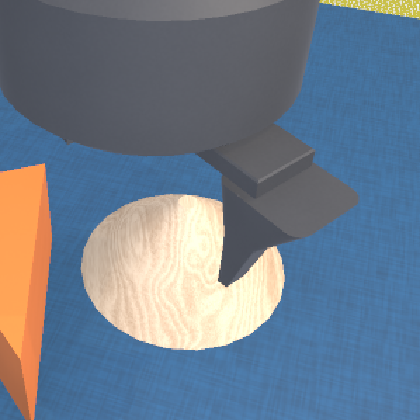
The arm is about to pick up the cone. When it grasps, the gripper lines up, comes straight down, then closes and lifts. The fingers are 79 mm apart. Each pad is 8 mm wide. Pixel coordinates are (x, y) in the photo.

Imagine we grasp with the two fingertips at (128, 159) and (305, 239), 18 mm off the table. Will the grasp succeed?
No.
